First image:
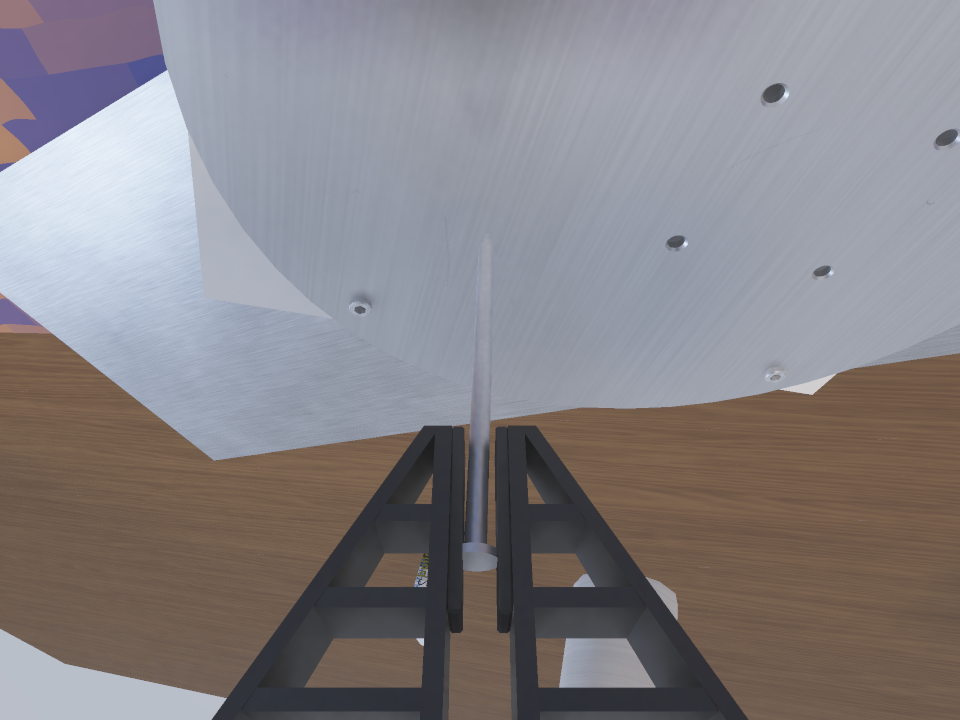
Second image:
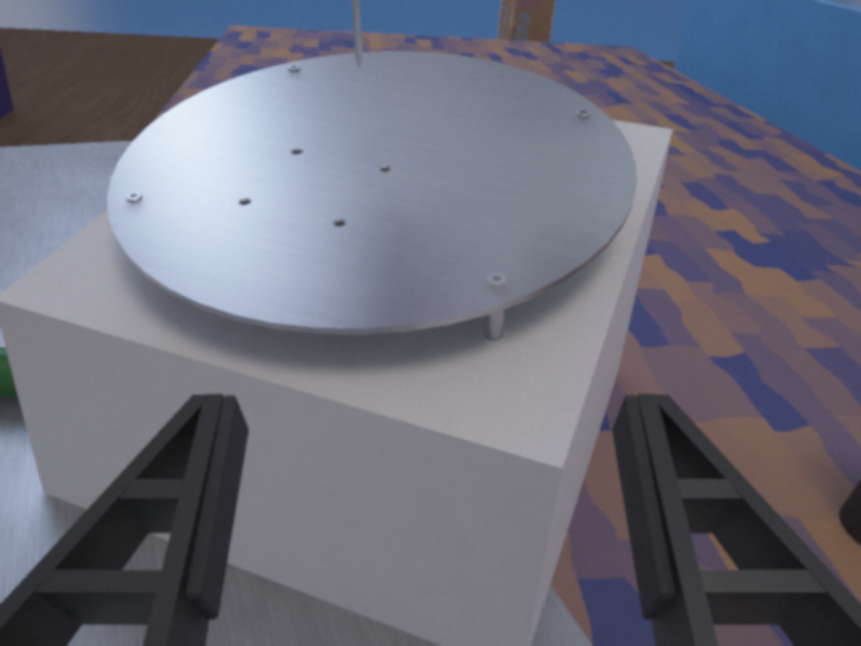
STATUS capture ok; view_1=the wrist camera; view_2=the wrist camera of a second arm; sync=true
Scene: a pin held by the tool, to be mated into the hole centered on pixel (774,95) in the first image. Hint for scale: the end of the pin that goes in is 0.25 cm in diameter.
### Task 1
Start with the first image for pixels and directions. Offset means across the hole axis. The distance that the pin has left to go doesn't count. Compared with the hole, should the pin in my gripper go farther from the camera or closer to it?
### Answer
It should go closer to the camera.
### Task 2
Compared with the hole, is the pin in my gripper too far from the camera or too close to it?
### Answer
It's too far from the camera.
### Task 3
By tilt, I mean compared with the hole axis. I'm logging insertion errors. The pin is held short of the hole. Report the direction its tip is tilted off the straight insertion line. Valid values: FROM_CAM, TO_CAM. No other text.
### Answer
FROM_CAM
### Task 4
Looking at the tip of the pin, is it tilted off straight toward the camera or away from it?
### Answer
Away
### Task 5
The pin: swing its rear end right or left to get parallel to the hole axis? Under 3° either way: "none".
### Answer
none
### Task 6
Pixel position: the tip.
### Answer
[487, 233]
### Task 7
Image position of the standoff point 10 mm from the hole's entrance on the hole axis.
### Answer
[793, 136]
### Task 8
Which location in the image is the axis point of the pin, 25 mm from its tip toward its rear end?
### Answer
[482, 361]
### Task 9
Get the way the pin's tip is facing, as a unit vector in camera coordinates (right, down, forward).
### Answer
[0.03, -0.79, 0.62]
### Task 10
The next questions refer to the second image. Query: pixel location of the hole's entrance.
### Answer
[384, 168]
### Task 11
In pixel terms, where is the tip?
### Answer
[359, 68]
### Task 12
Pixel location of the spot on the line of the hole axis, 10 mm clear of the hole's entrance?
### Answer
[382, 138]
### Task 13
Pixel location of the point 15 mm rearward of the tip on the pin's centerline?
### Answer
[356, 22]
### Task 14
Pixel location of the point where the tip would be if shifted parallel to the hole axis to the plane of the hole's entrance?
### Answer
[362, 103]
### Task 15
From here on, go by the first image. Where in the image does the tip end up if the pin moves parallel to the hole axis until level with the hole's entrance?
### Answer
[486, 179]
